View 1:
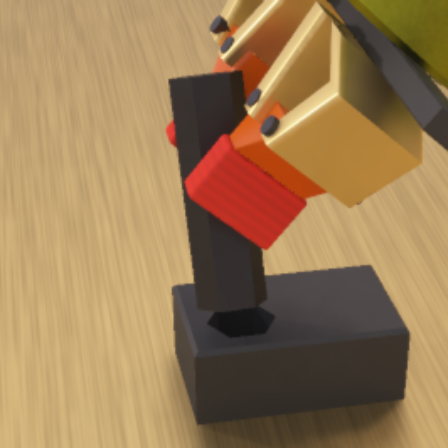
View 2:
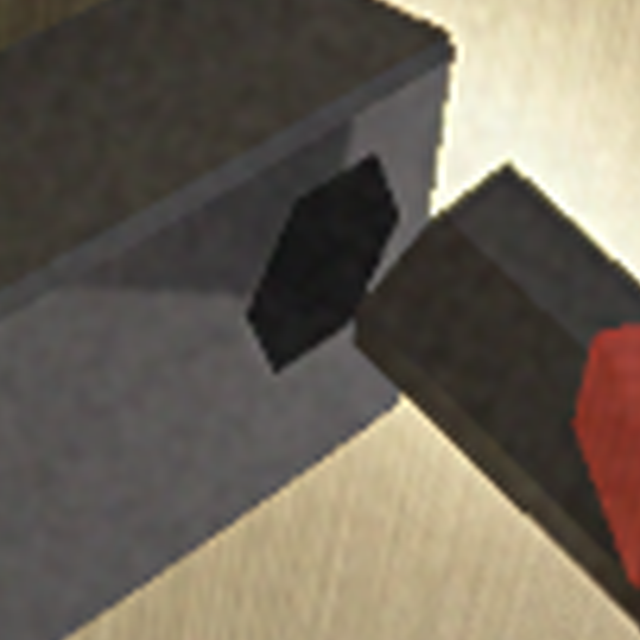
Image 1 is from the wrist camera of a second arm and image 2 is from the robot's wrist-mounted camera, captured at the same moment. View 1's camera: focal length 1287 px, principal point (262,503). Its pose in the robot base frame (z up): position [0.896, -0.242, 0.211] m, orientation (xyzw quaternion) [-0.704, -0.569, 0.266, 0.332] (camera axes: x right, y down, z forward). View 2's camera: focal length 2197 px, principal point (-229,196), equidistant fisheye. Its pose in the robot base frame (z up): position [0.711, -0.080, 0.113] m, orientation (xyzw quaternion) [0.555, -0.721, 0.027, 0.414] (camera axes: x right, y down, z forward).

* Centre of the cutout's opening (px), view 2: (325,264)
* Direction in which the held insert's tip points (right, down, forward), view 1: [0.11, 0.93, 0.35]
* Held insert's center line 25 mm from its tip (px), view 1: (220,203)
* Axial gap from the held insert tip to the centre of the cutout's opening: 6.9 mm
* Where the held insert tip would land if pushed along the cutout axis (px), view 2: (355,211)
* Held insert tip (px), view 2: (429,253)
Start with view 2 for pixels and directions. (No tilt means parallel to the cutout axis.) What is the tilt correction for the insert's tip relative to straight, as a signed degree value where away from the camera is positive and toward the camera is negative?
+15°
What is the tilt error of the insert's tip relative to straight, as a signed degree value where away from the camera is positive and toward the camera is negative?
-15°
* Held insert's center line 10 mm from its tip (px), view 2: (530,349)
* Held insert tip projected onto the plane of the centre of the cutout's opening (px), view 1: (233,327)
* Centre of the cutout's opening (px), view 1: (241,319)
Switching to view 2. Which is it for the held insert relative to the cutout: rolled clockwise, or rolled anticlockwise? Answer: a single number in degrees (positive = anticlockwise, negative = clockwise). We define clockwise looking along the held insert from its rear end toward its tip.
0
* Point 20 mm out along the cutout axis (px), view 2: (547,392)
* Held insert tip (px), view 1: (232,304)
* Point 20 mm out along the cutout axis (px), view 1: (240,250)
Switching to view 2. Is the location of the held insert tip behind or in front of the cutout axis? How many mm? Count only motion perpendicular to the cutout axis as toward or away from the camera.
0.0 mm
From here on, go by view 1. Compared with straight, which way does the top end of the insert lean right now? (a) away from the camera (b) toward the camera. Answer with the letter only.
a
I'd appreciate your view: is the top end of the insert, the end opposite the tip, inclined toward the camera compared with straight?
No
